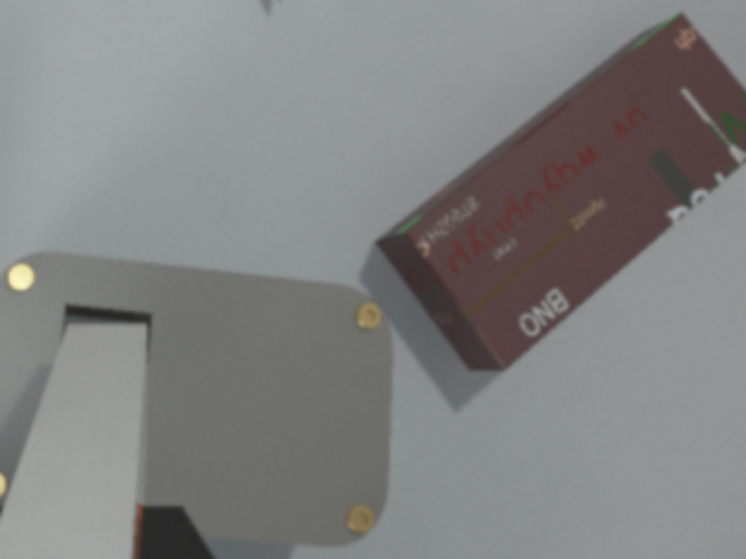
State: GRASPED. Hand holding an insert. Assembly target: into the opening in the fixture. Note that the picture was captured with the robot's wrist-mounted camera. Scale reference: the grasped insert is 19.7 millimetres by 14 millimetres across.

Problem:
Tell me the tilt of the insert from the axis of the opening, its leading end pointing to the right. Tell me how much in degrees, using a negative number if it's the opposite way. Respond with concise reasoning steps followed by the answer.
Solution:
Leading end at (107, 379)
50 mm back along its center line: (88, 488)
If it were straight, that would be at (142, 383)
The difference has a component of 50.7 px to the left
At about 7.39 px/mm, that's 50.7 / 7.39 = 6.9 mm
Its rear end leans asin(6.9 / 50) = 8° that way, so its leading end points to the right
Answer: 8

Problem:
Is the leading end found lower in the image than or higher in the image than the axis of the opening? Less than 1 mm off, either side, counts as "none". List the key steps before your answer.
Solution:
Leading end at (107, 379), opening at (102, 370)
Gap along the axis ≈ 11.4 mm
Pushed straight in, it lands at (102, 378)
Its miss has a component of 7.9 px toward the bottom of the picture
Scale that way ≈ 5.63 px/mm
Offset = 7.9 / 5.63 = 1.4 mm
Answer: lower

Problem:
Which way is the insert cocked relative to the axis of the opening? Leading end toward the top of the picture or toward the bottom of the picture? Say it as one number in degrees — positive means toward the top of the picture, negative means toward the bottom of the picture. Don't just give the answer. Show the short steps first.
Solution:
Leading end at (107, 379)
50 mm back along its center line: (88, 488)
If it were straight, that would be at (142, 383)
The difference has a component of 105.8 px toward the bottom of the picture
At about 7.93 px/mm, that's 105.8 / 7.93 = 13.3 mm
Its rear end leans asin(13.3 / 50) = 15° that way, so its leading end points toward the top of the picture
Answer: 15

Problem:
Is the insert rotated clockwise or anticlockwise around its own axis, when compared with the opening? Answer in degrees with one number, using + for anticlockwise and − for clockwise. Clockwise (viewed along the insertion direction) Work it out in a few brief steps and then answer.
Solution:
Across its leading end, its midline runs from (75, 379) to (140, 378)
Matched to the opening, that would run from (75, 375) to (140, 382)
So it's rolled about 7° anticlockwise
Answer: 7

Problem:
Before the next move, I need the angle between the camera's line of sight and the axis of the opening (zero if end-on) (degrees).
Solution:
5

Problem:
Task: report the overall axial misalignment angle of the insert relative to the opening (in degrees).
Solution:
17
